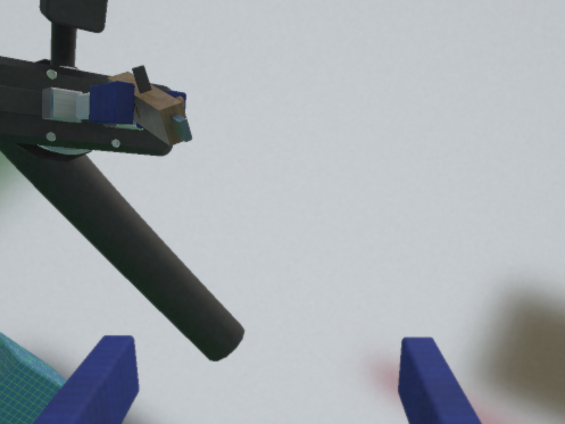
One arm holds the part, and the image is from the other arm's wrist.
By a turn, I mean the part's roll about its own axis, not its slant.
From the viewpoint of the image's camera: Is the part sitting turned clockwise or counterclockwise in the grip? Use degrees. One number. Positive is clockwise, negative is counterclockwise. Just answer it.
-26
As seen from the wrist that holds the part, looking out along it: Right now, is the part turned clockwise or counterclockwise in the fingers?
Clockwise
